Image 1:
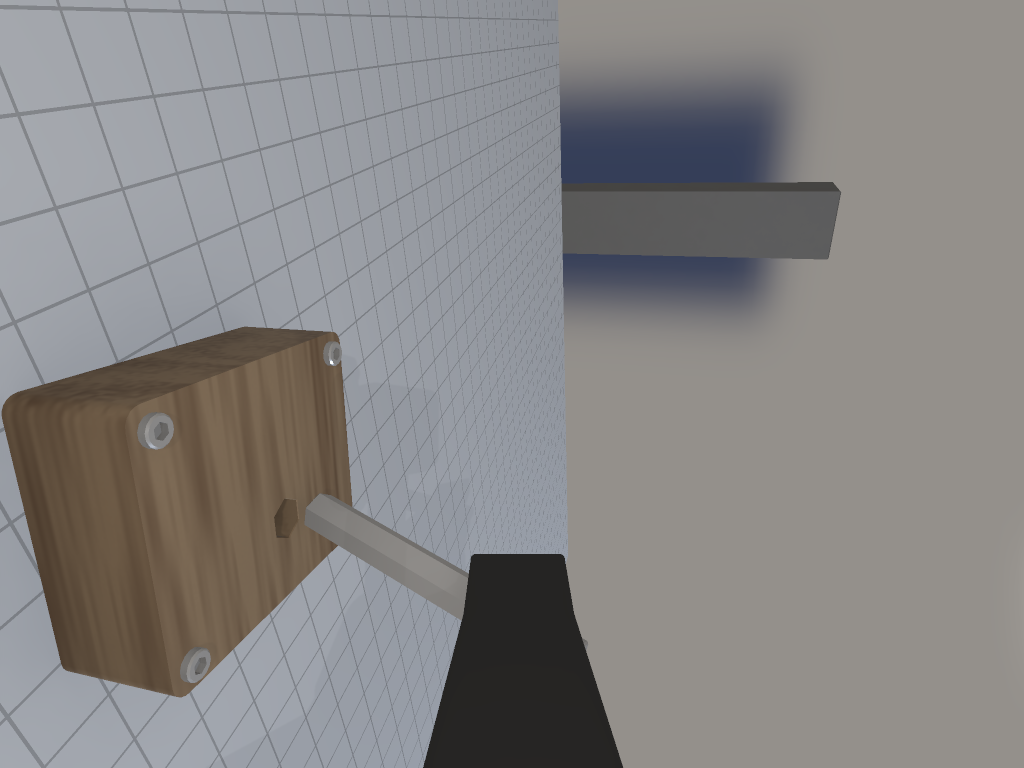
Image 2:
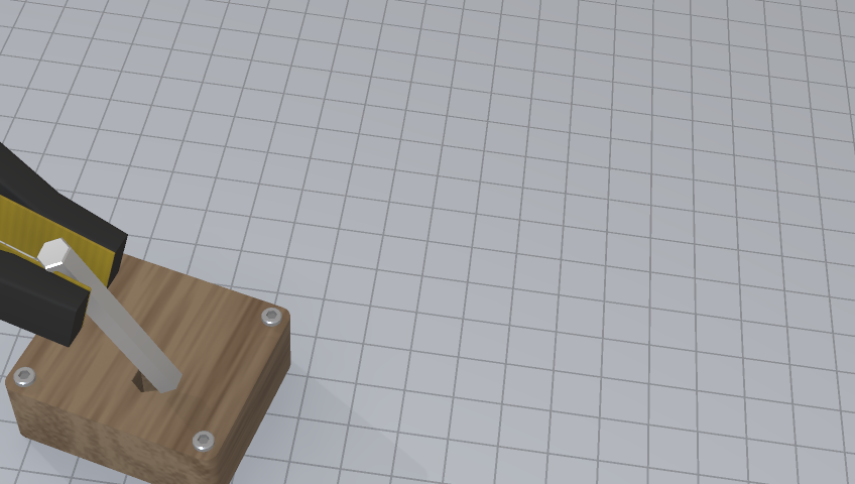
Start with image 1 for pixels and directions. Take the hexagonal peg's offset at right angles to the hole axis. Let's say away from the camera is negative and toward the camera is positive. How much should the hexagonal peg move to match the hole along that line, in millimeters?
+6 mm

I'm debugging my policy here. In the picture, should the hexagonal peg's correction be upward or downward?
Downward

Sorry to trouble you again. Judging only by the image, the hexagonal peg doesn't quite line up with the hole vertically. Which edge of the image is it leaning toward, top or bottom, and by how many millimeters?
Top, 3 mm

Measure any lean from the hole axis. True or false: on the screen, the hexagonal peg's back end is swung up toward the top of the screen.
False

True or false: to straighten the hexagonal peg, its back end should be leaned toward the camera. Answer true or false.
false

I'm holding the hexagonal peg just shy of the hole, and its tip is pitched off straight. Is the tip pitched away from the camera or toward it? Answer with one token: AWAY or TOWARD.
AWAY

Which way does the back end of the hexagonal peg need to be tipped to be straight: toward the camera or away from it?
The back end needs to be tipped away from the camera.
